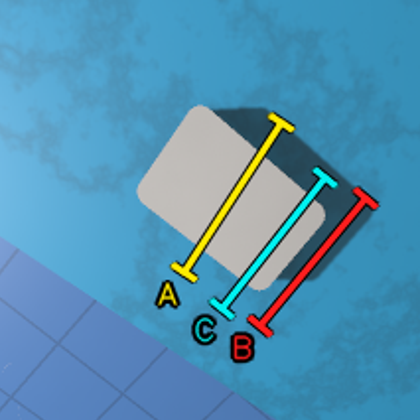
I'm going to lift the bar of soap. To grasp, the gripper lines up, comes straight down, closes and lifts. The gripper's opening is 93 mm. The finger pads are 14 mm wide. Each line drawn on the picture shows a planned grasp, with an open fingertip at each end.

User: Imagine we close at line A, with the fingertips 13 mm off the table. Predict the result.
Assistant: It's held firmly, and lifts cleanly.
